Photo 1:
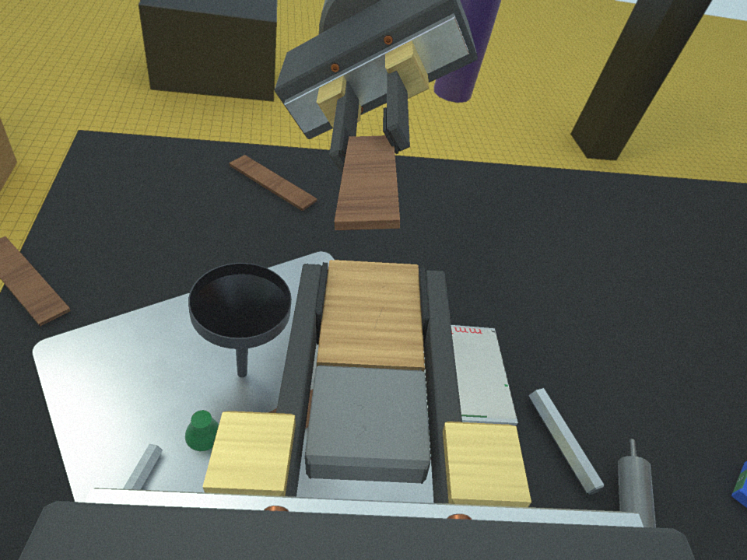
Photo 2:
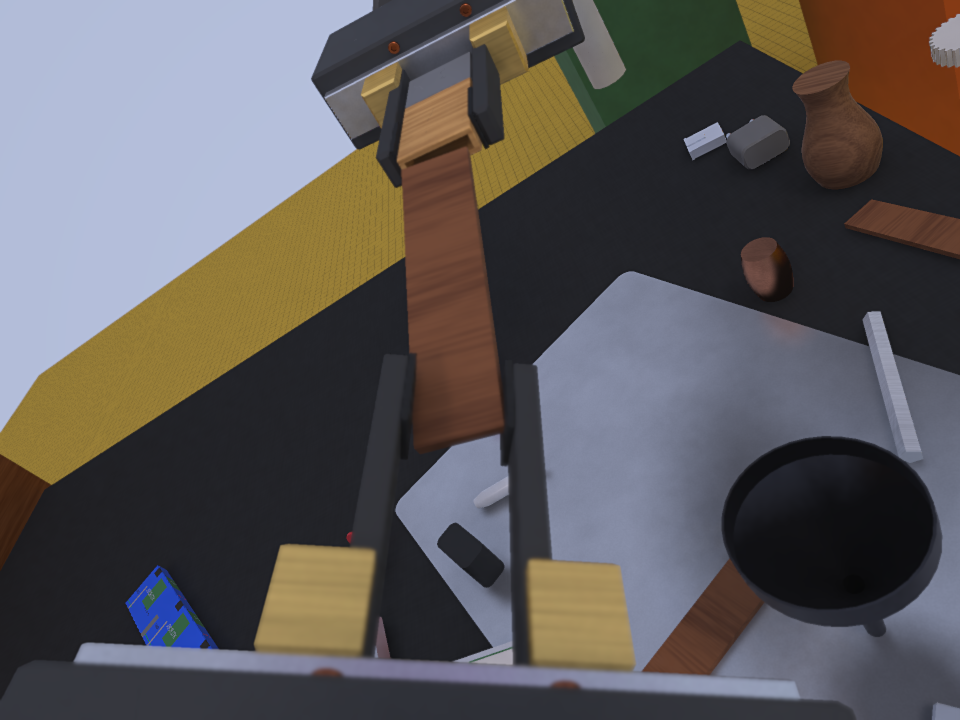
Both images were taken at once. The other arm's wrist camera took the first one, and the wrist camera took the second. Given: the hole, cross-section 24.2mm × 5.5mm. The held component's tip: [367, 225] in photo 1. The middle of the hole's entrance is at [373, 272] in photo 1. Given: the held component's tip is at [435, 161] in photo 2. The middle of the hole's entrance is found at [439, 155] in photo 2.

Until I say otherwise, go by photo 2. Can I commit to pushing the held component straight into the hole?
No. Swing the held component's tail end 6.0 degrees left and 9.9 degrees towards the camera, pivoting on its leading end. Twist it 5.5 degrees counterclockwise, as seen from its tail end. Move the held component 1 mm right and 7 mm away from the camera. Then slide it straight in.

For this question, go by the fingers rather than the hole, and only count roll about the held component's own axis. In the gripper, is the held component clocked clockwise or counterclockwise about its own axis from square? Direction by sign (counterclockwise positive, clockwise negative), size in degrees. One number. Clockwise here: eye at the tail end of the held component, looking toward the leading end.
24.4

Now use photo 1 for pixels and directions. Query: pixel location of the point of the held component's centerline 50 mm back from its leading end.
[369, 173]

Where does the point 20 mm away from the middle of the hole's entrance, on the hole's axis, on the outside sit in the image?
[374, 234]

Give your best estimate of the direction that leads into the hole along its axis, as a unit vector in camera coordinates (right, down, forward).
[-0.02, 0.68, -0.73]

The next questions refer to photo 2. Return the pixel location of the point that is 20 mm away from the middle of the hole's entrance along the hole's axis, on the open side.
[437, 186]

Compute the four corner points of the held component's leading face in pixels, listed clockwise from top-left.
[401, 169], [466, 145], [470, 154], [405, 177]

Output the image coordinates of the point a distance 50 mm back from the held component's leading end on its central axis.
[446, 280]

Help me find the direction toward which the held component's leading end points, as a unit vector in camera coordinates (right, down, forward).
[-0.10, -0.81, 0.57]

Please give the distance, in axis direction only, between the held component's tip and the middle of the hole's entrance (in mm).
17 mm

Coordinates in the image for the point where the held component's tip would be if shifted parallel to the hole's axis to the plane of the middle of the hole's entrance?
[437, 137]

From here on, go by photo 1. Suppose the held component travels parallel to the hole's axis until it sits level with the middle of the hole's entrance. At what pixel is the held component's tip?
[365, 257]

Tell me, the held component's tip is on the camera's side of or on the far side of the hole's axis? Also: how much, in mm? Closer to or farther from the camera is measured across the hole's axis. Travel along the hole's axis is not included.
Camera's side, 6 mm

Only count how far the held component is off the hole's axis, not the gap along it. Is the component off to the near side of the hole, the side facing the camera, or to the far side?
near
